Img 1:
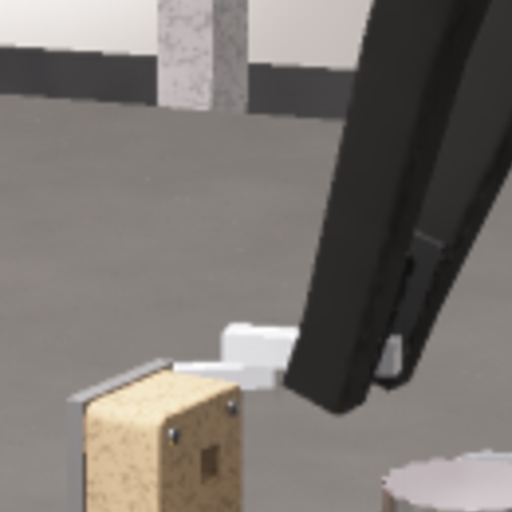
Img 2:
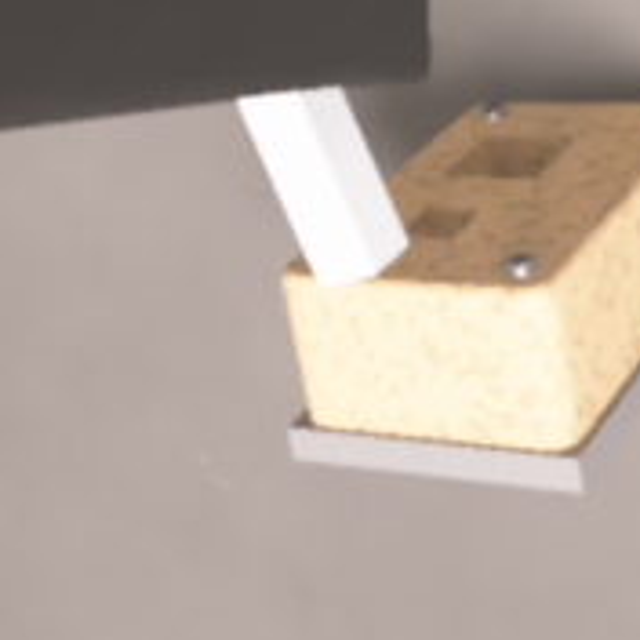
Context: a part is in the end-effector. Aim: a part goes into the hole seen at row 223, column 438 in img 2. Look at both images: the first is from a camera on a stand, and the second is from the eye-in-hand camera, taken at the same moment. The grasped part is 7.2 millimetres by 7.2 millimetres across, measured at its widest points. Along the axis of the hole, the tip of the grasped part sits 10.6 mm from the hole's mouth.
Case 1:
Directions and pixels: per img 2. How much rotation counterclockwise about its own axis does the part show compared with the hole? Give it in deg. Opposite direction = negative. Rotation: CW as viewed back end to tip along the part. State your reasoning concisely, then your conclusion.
Across its tip, its midline runs from [338, 271] to [392, 258]
Matched to the hole, that would run from [338, 271] to [392, 258]
So it's rolled about 0°
Final answer: 0
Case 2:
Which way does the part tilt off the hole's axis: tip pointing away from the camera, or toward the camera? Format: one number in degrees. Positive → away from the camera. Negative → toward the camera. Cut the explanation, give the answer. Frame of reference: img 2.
-8
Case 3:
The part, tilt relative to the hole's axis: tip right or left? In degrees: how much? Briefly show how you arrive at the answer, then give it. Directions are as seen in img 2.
Tip at [365, 265]
10 mm back along its center line: [327, 179]
If it were straight, that would be at [348, 177]
The difference has a component of 21.1 px left
At about 9.63 px/mm, that's 21.1 / 9.63 = 2.2 mm
Its back end leans asin(2.2 / 10) = 13° that way, so its tip points right
Final answer: 13 degrees right
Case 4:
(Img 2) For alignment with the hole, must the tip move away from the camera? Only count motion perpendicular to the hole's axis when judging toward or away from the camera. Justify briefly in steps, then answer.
Img 2: tip at [365, 265], hole at [438, 223]
Img 1: tip at [227, 344], hole at [209, 463]
Let g be the gap along the axis, d the offset away from img 2's camera, and s the offset to the right in img 2
s ≈ -9.1 mm
In img 2 it looks -2.9 mm out along the axis: 0.92 g + 0.38 d + 0.01 s = -2.9
In img 1 it looks -27.0 mm across the axis (down is positive): 0.6 d + 0.8 s = -27.0
Solving: g = 10.5 mm, d = -32.9 mm
Final answer: Yes
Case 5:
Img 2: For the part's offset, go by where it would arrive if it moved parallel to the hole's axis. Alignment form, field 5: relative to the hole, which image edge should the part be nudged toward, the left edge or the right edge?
Right edge
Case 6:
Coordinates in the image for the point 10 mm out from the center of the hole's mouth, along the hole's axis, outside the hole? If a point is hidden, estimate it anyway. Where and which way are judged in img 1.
[246, 470]
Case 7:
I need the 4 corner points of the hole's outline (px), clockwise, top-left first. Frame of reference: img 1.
[200, 451], [219, 442], [219, 475], [200, 484]
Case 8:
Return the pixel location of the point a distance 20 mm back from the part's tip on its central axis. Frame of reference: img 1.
[314, 350]
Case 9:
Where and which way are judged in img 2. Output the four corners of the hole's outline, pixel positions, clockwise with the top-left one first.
[394, 236], [424, 208], [482, 210], [453, 238]
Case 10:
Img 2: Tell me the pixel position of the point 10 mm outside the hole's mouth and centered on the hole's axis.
[425, 148]
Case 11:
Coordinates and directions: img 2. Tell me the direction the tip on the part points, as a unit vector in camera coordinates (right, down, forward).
[0.39, 0.91, 0.15]
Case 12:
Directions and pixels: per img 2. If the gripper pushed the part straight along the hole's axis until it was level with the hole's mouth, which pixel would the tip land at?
[383, 355]
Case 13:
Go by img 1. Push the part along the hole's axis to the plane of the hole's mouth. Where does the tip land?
[187, 337]
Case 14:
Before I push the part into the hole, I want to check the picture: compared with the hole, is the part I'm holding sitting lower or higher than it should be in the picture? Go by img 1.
higher
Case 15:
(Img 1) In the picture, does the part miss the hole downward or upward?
It misses upward in the picture.
